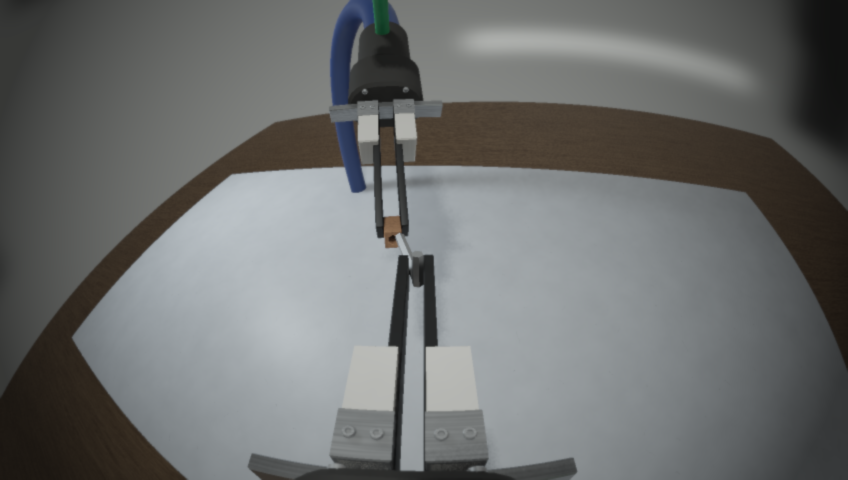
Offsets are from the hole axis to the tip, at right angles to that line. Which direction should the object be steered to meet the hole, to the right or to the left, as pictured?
It should be steered to the left.
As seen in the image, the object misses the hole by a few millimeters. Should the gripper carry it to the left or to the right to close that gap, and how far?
To the left, 4.4 mm
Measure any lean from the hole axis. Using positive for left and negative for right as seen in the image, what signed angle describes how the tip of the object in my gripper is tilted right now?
8°
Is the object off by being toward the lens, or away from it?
Toward the lens, 4.4 mm.
